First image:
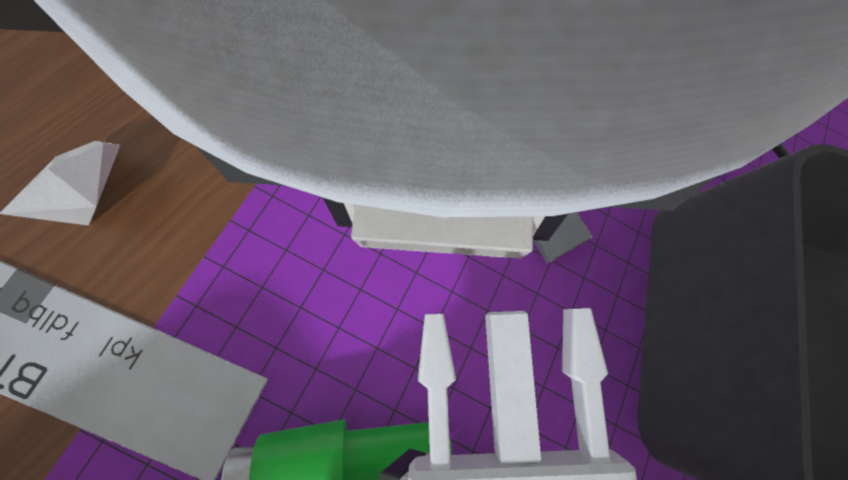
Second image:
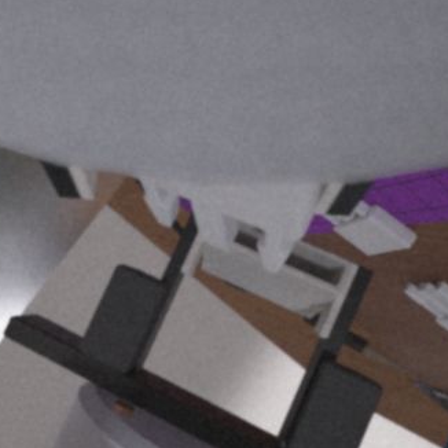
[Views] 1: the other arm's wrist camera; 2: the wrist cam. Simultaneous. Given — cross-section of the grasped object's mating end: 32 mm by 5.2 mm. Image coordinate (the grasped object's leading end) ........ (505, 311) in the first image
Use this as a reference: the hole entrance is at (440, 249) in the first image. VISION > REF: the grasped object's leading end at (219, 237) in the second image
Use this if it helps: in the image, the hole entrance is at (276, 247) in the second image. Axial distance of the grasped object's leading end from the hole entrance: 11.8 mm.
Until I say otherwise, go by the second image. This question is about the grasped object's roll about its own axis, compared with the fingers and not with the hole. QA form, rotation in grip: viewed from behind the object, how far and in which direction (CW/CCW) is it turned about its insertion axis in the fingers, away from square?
23° CW
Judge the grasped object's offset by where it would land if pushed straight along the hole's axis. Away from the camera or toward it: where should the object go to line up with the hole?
Away from it
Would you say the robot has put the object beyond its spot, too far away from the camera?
No
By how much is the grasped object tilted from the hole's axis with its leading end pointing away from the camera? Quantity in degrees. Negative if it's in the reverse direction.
-1
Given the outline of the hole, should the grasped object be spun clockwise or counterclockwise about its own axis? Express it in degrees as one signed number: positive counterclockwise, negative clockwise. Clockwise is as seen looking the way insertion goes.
2
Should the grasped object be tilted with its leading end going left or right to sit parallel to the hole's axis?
Left
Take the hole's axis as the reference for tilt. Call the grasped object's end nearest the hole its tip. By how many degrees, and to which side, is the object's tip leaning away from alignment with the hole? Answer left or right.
7 degrees, right
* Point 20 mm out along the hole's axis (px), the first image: (433, 349)
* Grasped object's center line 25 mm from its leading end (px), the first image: (517, 465)
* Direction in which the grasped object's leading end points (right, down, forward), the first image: [-0.04, -0.98, 0.20]
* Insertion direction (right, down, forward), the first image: [0.08, -0.98, 0.21]
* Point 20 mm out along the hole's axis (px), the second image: (291, 218)
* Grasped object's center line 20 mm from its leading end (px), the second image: (213, 197)
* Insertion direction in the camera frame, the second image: [0.06, 0.32, 0.94]
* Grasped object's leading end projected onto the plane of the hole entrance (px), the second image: (217, 252)
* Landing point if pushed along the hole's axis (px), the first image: (507, 247)
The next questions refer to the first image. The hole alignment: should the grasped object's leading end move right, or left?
Left
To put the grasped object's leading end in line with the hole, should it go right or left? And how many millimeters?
Left, 13 mm
